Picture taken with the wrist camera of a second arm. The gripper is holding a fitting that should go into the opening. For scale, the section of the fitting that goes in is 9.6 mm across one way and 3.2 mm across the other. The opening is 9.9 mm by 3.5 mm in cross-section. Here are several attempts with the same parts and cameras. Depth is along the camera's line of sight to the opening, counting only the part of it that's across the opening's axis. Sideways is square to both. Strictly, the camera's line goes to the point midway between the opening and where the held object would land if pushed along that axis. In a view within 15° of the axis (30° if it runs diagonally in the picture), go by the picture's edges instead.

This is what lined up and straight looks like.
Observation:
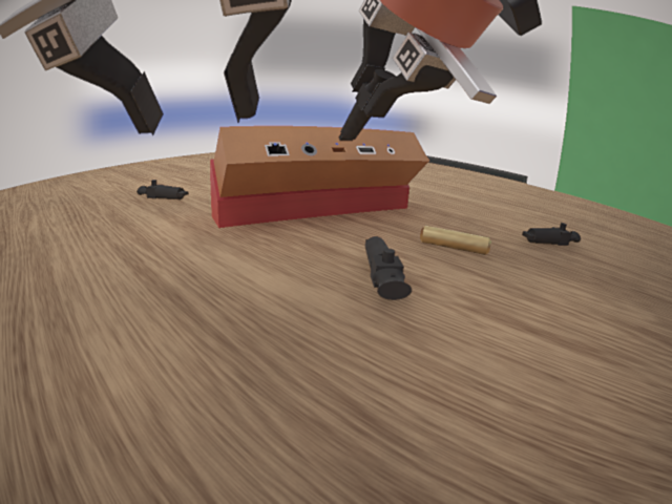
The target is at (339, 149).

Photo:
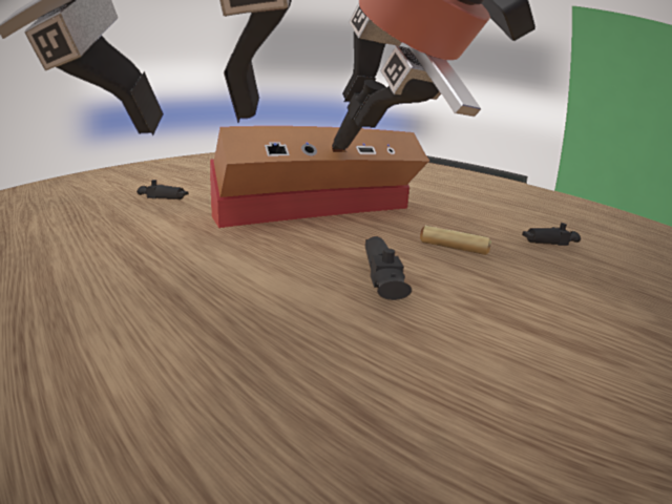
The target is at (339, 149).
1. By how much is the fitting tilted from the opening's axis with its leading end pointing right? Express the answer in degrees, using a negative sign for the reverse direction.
1
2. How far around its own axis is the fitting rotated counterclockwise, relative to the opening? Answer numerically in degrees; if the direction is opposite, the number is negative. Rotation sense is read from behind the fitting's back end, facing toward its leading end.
-4
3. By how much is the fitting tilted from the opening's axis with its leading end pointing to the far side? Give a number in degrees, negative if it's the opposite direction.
1
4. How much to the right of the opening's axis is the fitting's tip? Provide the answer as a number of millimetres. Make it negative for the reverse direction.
-1.0
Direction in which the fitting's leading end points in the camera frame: [-0.38, 0.42, 0.82]

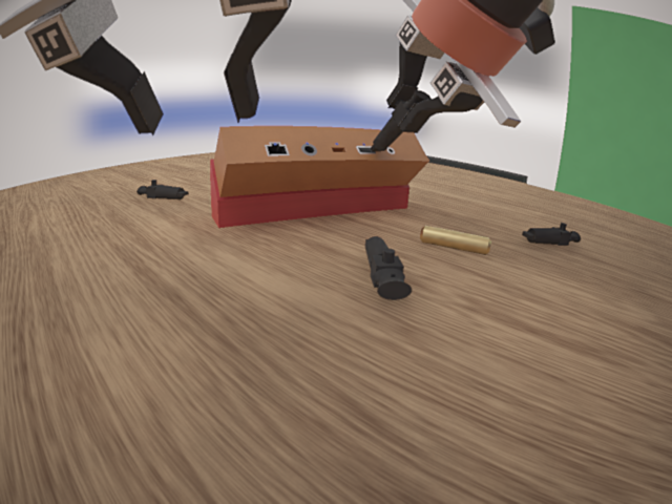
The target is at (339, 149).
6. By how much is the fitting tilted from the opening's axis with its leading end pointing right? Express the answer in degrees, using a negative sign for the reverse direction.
-3
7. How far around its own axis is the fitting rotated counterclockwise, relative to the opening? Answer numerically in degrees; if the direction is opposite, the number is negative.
7
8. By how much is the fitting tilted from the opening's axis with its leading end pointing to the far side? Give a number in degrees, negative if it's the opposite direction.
-4
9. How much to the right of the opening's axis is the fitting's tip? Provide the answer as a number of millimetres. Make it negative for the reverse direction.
21.1
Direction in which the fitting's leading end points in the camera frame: [-0.47, 0.44, 0.77]

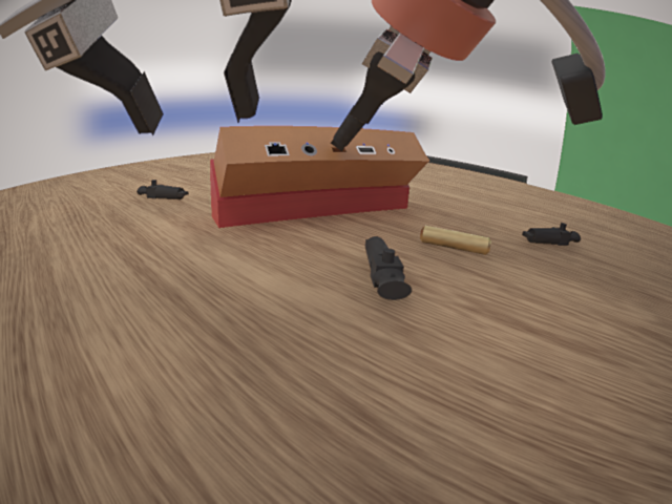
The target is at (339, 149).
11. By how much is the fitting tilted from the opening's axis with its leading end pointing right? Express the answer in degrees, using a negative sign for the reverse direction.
-4
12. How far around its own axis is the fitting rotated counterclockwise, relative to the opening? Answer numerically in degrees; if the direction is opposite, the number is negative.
-42
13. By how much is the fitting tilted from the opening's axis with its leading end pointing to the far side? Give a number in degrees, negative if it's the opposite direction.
-9
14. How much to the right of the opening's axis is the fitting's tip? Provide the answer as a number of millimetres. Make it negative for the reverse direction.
-2.6
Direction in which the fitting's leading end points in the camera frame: [-0.51, 0.50, 0.70]

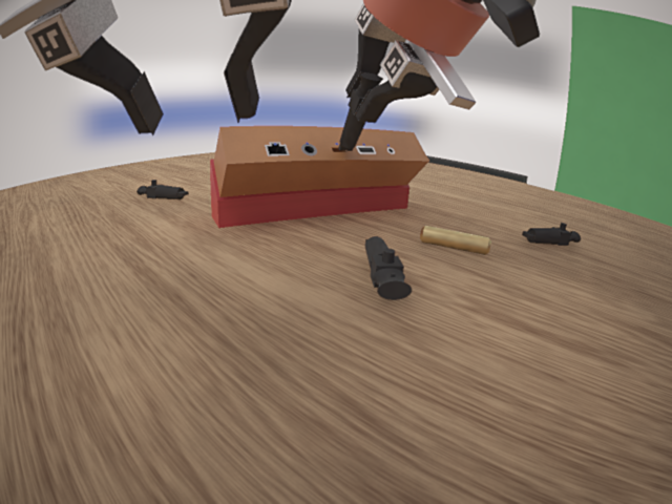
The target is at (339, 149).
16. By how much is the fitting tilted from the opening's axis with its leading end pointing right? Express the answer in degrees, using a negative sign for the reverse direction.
10
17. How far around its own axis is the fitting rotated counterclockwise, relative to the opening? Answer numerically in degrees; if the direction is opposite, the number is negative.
-4
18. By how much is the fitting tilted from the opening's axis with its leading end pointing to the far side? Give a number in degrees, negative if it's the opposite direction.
-5
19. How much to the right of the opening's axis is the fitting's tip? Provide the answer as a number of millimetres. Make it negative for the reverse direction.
3.5
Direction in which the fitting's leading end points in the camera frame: [-0.28, 0.57, 0.77]

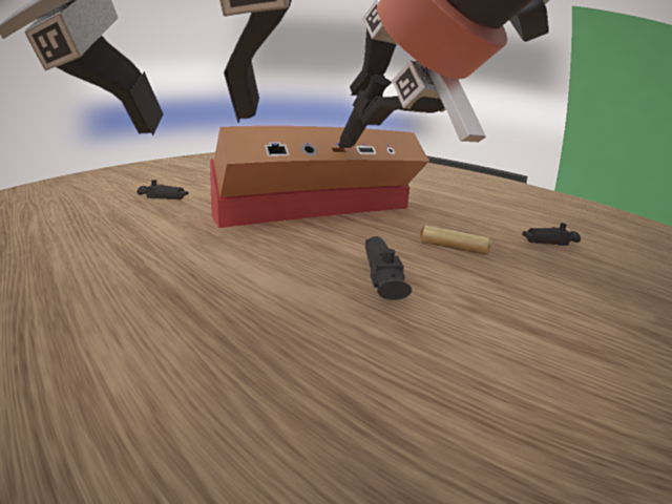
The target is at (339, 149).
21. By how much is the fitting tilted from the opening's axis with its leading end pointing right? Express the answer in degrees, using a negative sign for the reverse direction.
2
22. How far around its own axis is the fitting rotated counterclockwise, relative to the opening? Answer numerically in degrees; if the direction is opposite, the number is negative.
2
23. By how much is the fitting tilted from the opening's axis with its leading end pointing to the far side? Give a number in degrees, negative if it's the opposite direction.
-3
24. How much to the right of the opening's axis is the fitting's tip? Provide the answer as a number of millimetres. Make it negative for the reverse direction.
2.0
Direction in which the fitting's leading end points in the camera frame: [-0.38, 0.49, 0.79]

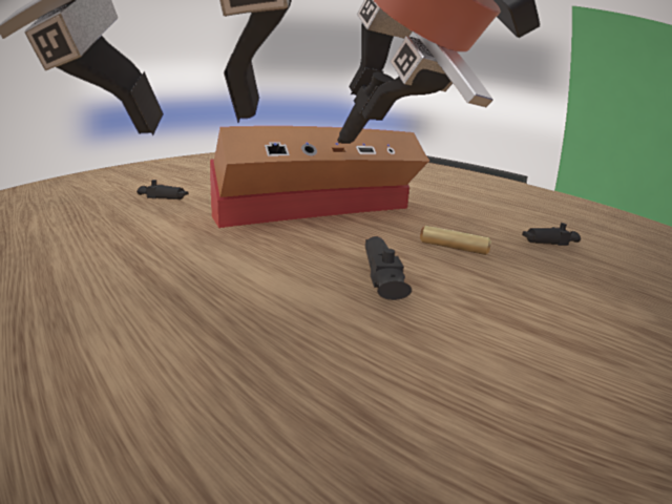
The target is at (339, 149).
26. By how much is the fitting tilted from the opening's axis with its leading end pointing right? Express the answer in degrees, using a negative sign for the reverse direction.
0
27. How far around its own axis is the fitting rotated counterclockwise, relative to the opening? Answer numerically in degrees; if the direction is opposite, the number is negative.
0
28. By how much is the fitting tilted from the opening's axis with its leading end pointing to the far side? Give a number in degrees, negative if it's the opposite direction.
0
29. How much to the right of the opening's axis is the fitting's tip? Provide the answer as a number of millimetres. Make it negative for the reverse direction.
0.0
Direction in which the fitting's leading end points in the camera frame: [-0.40, 0.43, 0.81]

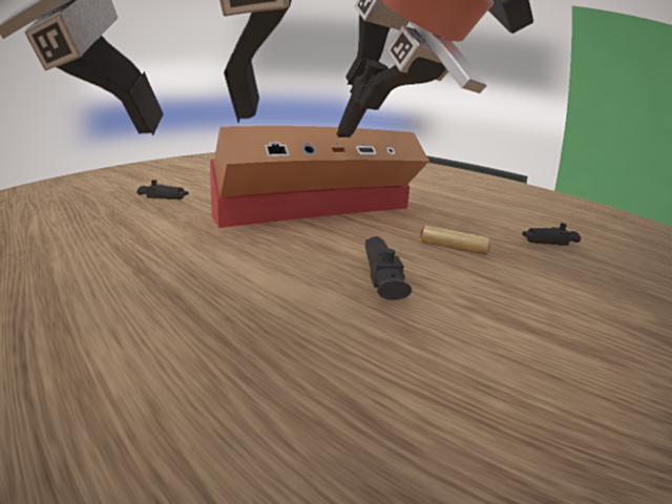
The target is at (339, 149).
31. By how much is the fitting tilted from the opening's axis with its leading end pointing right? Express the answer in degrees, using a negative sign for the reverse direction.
5
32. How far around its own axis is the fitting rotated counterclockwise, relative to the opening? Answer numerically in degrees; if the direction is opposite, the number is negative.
0
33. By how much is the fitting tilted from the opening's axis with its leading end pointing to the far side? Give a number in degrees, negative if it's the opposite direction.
-5
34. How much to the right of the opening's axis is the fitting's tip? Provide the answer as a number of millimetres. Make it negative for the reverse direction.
-2.4
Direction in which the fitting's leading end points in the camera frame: [-0.35, 0.53, 0.77]
